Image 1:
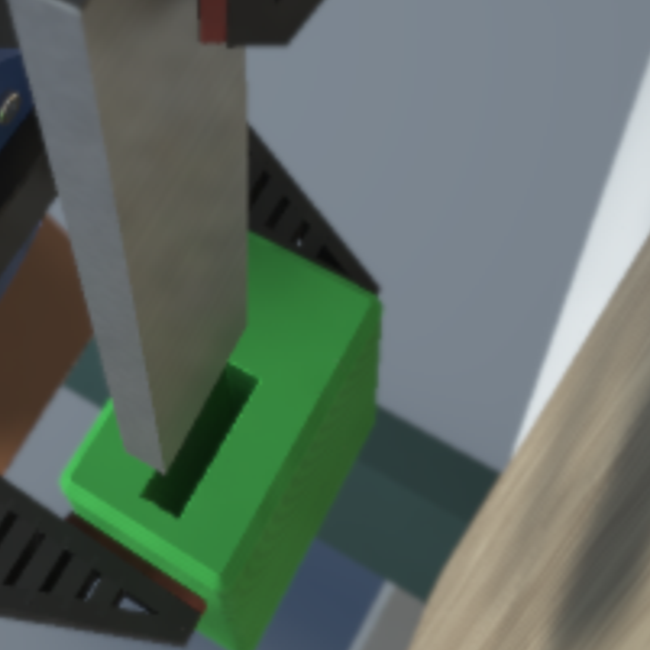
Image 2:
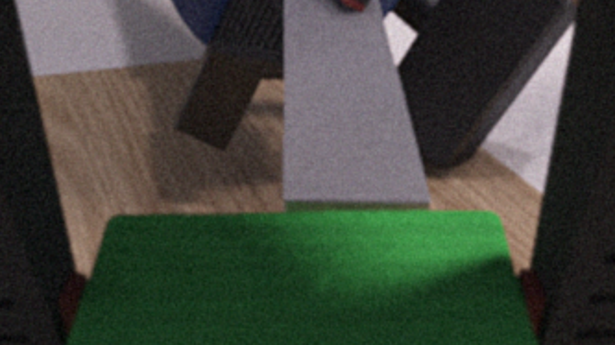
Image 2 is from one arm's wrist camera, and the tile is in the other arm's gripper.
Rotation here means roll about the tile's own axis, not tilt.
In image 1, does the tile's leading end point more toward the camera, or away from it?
Away
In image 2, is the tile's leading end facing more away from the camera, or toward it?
Toward
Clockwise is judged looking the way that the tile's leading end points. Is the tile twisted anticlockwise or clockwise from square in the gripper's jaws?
Clockwise
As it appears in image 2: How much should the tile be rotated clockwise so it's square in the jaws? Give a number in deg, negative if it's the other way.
+30
